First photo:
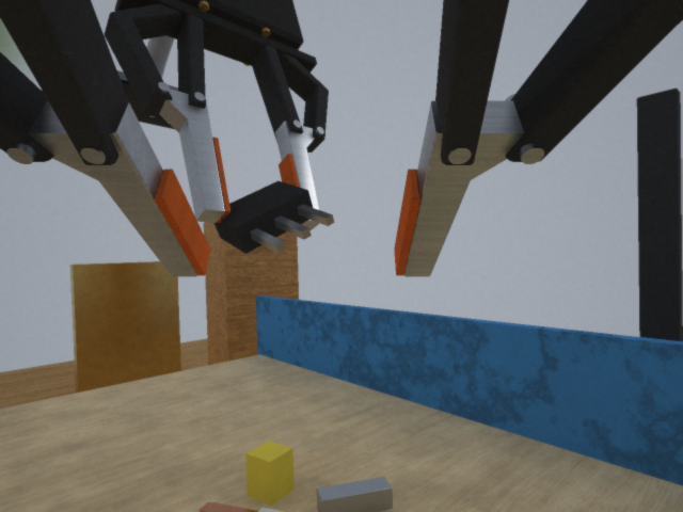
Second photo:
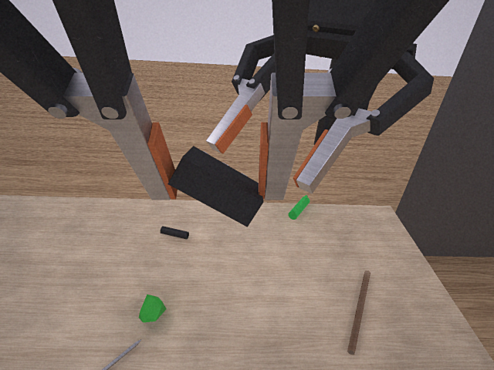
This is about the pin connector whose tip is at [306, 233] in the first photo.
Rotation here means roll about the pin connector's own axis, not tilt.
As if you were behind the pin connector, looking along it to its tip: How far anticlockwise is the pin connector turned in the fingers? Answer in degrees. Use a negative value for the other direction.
-31

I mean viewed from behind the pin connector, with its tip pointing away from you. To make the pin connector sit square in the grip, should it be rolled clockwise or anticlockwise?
anticlockwise
